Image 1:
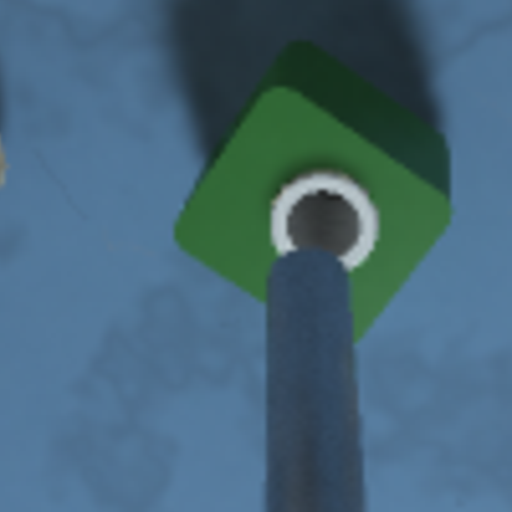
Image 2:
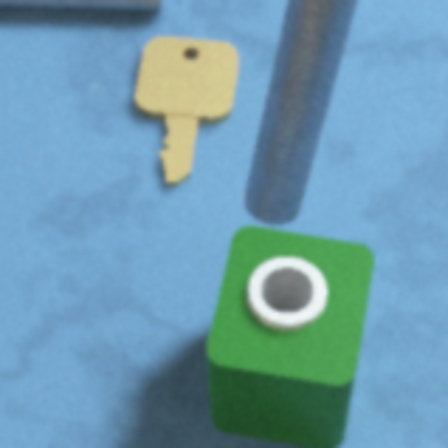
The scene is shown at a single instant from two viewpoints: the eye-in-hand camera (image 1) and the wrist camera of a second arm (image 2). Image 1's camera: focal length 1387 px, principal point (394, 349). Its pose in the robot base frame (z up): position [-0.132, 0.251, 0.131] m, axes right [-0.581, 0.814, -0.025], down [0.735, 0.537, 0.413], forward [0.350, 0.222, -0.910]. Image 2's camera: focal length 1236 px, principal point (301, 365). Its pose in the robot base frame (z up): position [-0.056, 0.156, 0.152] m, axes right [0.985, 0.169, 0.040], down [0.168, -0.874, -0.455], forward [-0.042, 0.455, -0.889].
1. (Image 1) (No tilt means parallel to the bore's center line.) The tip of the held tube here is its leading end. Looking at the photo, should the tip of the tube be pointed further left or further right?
It should be pointed further right.
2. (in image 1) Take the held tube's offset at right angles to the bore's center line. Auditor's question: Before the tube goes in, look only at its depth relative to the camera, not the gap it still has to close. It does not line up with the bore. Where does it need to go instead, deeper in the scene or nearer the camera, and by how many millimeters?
Deeper in the scene, 4 mm
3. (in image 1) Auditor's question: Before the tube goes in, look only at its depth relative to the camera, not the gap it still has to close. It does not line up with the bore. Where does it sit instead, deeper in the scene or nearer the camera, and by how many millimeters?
Nearer the camera, 4 mm
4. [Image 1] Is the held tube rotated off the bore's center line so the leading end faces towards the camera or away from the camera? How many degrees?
towards, 11.1 deg
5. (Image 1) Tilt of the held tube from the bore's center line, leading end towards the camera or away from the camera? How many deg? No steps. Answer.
towards, 11.1 deg
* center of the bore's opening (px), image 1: (323, 226)
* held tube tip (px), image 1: (308, 282)
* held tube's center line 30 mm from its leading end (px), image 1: (313, 446)
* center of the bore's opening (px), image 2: (287, 290)
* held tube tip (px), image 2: (272, 204)
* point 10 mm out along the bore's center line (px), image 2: (288, 262)
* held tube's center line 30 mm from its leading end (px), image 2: (306, 64)
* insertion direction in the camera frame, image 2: [-0.04, 0.46, 0.89]
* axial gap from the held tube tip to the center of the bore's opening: 31 mm
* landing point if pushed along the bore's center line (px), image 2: (269, 295)
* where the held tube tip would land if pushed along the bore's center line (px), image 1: (326, 201)
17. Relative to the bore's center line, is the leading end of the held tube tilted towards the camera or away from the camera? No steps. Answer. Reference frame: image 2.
towards
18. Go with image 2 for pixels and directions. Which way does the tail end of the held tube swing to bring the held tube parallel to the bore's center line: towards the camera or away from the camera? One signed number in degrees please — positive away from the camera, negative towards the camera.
-10.6
